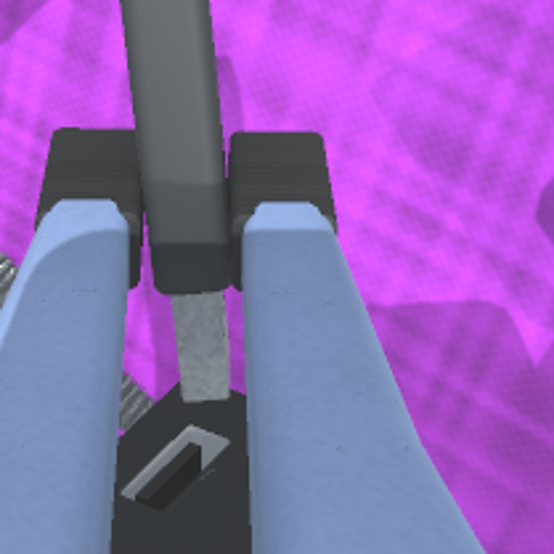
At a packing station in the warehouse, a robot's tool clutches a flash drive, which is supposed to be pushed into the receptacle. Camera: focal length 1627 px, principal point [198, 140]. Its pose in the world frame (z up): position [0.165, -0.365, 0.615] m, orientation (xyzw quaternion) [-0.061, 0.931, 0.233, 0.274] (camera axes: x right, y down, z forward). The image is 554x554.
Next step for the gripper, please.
Swing the flash drive's back end 5° to the right and 6° nearer to the camera, pivoting on its tip. Roll it 33° clockwise, as seen from its back end. Move the flash drive 3.2 mm to the left and 5.1 mm nearer to the camera. Then slide it straight in.

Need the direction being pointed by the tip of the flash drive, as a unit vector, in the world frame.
[-0.12, 0.99, 0.04]

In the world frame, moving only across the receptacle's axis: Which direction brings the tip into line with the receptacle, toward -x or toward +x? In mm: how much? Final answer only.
0.2 mm -x

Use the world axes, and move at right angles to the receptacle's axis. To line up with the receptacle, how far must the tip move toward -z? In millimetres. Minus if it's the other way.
-6.0

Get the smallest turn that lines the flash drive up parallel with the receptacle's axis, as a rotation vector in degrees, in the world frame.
[-2, 0, -7]

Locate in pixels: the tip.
[206, 369]

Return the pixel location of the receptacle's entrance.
[176, 466]

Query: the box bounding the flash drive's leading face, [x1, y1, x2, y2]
[182, 338, 230, 403]

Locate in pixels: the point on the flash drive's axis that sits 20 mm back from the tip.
[186, 184]

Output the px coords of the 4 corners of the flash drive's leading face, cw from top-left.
[184, 341], [228, 338], [230, 400], [182, 403]

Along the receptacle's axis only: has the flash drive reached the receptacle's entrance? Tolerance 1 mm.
No

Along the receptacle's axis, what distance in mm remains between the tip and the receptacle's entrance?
7.8 mm

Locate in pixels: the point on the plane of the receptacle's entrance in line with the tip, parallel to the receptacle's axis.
[207, 433]

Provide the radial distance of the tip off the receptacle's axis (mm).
6.0
